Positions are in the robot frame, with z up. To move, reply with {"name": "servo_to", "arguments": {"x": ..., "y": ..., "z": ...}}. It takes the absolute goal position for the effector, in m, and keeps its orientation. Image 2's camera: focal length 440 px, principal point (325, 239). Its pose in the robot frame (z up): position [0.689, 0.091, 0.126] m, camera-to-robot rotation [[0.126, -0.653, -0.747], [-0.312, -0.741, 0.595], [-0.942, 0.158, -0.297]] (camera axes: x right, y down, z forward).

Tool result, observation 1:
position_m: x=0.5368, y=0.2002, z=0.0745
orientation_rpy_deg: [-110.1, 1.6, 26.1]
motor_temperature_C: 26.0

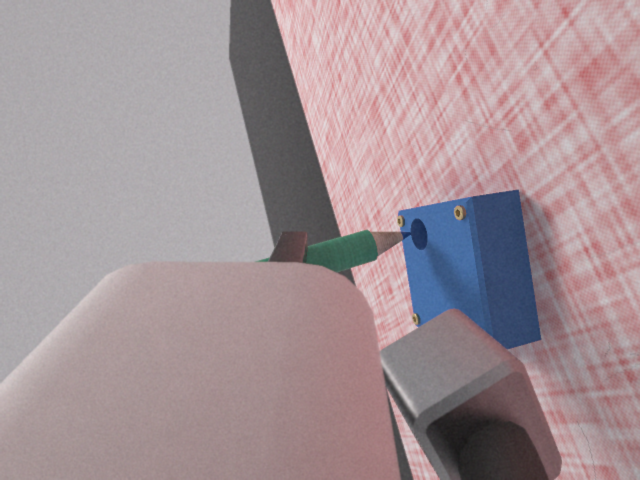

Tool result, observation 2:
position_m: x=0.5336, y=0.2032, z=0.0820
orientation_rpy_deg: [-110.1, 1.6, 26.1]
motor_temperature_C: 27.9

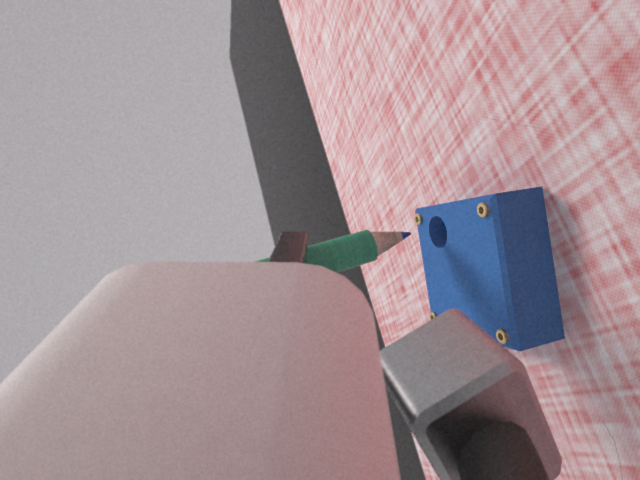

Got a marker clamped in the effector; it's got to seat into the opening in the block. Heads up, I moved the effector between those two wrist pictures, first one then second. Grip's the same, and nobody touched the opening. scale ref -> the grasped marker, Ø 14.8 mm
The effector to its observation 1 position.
{"name": "servo_to", "arguments": {"x": 0.5368, "y": 0.2002, "z": 0.0745}}
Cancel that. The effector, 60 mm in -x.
{"name": "servo_to", "arguments": {"x": 0.4736, "y": 0.2032, "z": 0.0820}}
